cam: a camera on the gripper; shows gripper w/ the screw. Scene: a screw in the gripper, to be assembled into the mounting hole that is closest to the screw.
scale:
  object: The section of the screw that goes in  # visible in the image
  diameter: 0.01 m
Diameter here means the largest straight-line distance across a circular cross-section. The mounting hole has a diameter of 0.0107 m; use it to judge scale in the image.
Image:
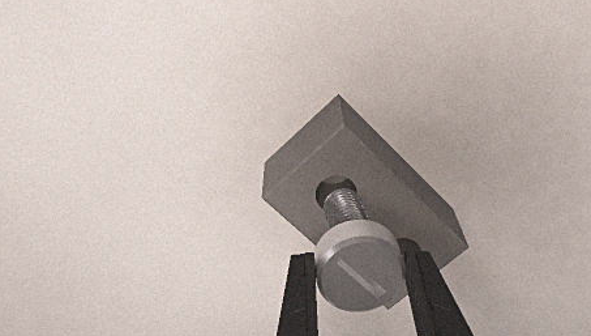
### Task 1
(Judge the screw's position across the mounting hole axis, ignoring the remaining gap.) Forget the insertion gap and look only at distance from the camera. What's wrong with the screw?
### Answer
Too far from the camera.
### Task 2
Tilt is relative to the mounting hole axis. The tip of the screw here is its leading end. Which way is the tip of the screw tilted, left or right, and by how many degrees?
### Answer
Left, 3 degrees
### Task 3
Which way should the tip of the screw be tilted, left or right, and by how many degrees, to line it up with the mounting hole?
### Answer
Right, 3 degrees
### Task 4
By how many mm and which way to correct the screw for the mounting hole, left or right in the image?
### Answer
1 mm left
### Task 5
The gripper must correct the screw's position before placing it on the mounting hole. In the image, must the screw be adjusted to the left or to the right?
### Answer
To the left
